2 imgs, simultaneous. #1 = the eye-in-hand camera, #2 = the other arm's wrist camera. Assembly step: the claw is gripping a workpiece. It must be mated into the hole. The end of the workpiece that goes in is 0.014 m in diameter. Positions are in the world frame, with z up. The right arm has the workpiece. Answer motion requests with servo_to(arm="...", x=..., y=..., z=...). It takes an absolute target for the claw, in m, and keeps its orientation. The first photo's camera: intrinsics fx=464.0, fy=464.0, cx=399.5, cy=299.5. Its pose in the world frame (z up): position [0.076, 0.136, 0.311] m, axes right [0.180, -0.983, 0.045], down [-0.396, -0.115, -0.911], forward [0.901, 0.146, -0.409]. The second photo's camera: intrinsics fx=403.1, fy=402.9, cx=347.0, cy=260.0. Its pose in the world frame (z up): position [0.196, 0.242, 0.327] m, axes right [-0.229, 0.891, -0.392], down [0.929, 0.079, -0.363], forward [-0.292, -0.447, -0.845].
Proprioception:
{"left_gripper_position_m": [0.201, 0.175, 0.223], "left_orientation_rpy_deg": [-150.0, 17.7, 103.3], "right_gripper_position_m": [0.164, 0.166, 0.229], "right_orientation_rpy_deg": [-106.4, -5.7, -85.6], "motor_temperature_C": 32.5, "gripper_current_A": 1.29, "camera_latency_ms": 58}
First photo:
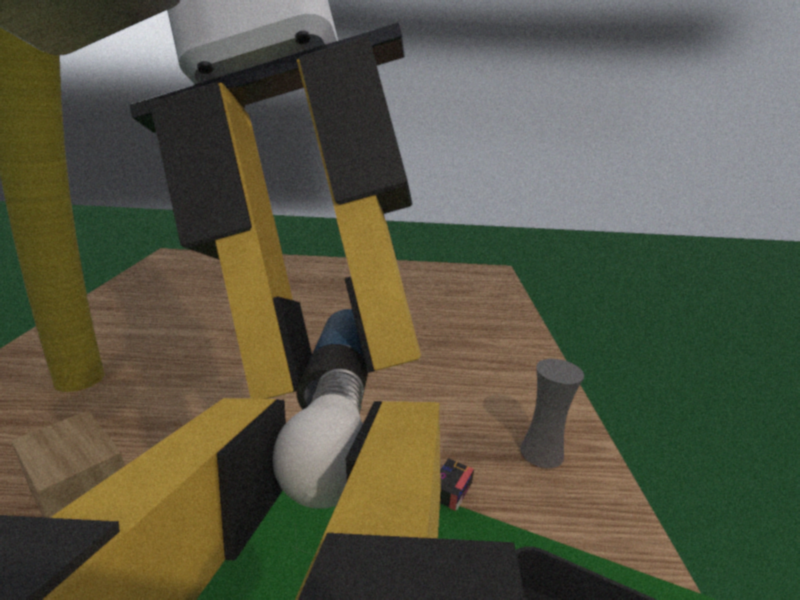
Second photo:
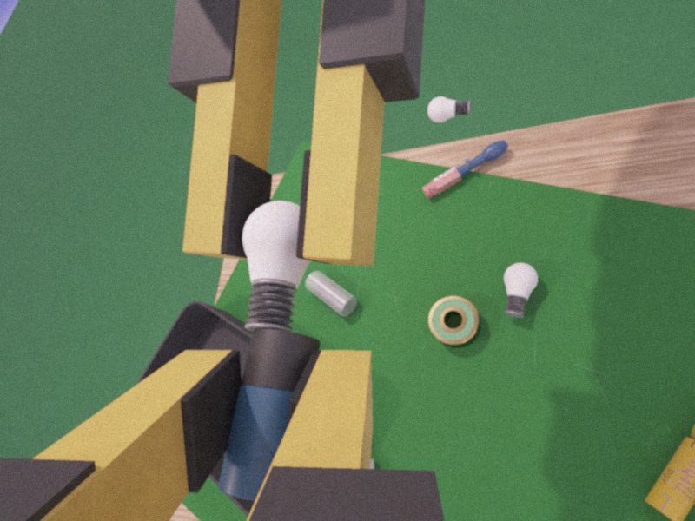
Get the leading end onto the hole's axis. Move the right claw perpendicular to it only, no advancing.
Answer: servo_to(arm="right", x=0.164, y=0.170, z=0.225)
